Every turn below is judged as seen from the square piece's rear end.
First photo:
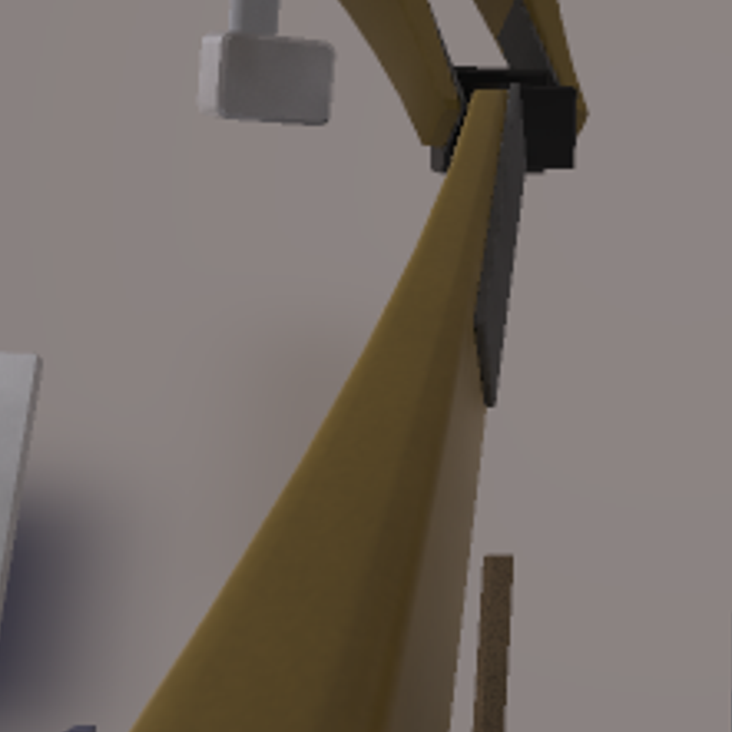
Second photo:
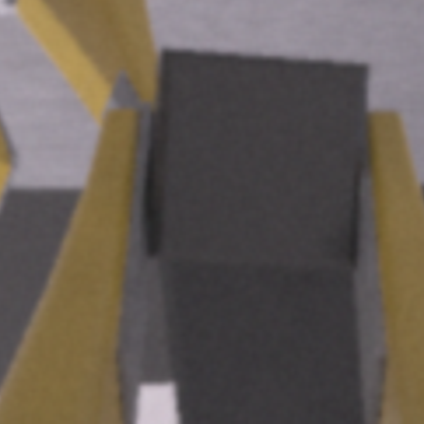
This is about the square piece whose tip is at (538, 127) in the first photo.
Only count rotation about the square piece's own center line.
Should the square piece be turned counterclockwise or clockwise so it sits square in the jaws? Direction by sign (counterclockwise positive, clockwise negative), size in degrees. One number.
3.1
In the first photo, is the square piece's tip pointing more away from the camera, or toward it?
Toward
